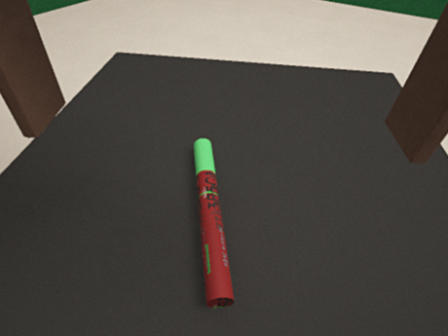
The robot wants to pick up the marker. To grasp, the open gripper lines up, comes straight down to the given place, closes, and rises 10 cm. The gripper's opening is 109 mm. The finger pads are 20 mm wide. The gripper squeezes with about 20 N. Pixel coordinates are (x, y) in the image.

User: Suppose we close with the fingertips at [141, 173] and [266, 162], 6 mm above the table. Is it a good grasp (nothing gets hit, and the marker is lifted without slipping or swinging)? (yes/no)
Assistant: yes
